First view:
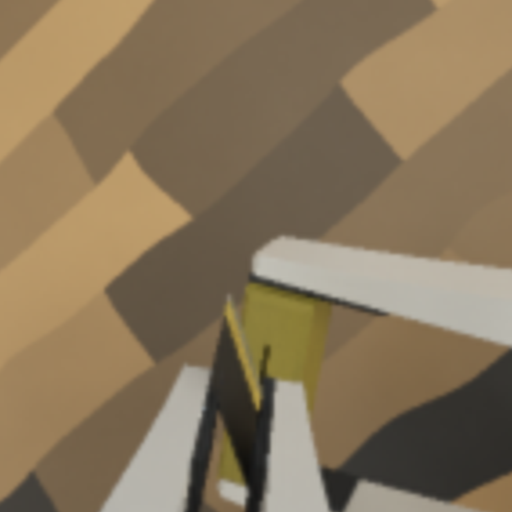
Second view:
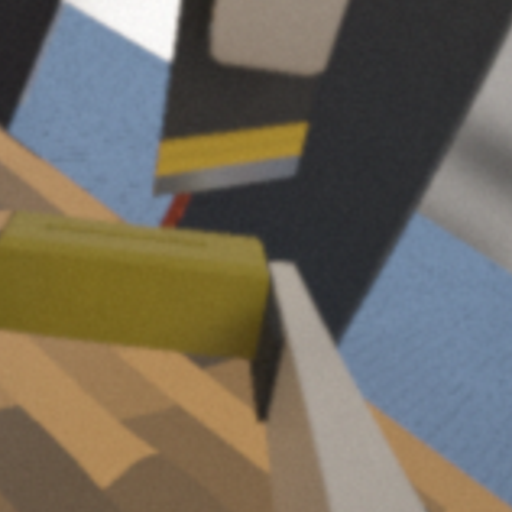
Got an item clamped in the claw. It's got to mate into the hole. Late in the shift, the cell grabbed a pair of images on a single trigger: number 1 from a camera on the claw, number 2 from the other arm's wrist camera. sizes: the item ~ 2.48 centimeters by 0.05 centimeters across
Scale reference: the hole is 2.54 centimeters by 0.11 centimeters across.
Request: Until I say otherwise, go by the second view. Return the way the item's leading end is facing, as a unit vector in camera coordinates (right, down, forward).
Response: [-0.10, 0.79, 0.61]

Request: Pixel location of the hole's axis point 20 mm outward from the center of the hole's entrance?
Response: (140, 113)

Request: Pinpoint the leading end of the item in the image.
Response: (225, 185)

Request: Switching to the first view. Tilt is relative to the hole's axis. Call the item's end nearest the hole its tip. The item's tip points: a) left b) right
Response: a

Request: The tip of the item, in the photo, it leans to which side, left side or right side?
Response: left

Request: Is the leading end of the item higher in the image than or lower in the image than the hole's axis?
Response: higher

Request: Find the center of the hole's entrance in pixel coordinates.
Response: (257, 405)

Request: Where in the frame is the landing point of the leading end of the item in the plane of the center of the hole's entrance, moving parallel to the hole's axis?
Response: (270, 338)

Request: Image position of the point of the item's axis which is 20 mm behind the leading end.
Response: (242, 407)

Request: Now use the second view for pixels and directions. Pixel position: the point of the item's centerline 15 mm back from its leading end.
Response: (241, 103)

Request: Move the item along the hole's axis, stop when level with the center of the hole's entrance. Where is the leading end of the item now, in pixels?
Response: (216, 246)

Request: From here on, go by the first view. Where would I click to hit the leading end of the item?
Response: (250, 357)

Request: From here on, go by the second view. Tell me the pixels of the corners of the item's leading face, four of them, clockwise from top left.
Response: (155, 195), (290, 173), (291, 175), (156, 197)

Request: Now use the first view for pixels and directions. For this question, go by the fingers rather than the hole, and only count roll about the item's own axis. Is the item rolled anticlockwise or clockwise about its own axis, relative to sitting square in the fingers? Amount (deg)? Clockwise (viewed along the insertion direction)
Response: anticlockwise, 25°

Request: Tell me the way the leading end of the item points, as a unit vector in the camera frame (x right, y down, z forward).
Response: [0.06, -0.34, 0.94]

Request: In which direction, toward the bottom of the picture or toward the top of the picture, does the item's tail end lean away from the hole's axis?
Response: down

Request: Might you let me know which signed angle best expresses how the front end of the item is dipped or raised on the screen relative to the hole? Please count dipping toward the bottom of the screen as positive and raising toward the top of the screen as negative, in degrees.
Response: -3°

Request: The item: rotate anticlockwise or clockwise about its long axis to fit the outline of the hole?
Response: clockwise

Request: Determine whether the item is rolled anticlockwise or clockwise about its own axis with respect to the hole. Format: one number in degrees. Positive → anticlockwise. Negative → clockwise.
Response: 25

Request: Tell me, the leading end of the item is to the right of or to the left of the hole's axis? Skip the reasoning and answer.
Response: right

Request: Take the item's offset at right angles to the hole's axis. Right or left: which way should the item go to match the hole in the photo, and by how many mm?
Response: Left, 2.6 mm

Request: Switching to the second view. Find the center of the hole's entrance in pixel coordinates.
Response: (126, 235)
